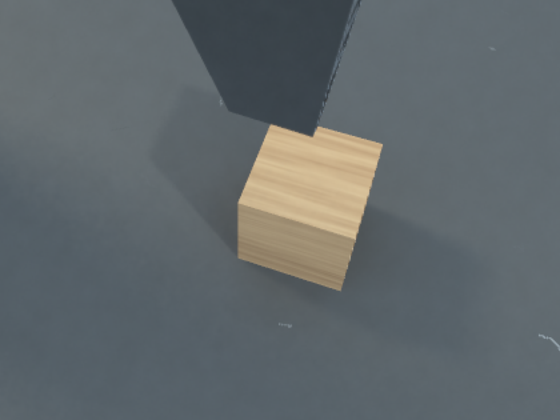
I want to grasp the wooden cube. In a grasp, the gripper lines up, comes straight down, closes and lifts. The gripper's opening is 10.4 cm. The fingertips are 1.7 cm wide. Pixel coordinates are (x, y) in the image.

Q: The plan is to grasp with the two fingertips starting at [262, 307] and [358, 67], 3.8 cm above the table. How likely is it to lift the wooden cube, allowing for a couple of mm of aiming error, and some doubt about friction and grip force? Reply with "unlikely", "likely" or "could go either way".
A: could go either way
